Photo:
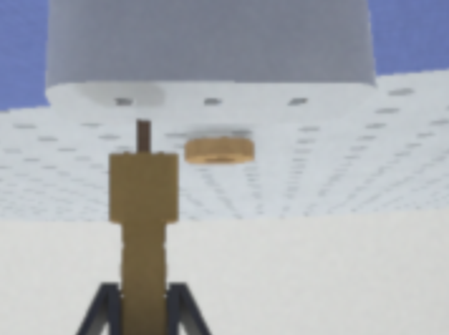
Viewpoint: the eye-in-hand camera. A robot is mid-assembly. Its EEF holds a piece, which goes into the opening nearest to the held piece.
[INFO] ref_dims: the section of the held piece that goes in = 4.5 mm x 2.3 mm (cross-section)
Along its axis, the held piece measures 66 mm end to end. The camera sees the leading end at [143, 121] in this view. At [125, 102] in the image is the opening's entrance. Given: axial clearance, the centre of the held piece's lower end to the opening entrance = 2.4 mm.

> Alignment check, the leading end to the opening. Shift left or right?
left

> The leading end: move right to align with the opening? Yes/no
no

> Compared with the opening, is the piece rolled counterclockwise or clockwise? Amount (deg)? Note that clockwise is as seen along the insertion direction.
Hard to tell from this view: probably between 27 deg clockwise and 15 deg counterclockwise. I'd look again from closer, or from another side.

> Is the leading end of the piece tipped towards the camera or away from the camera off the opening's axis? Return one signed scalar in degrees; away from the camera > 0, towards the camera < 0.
0

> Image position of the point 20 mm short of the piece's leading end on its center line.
[143, 248]

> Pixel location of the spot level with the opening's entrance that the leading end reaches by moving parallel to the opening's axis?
[143, 106]

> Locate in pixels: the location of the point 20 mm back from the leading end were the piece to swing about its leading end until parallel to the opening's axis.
[143, 248]
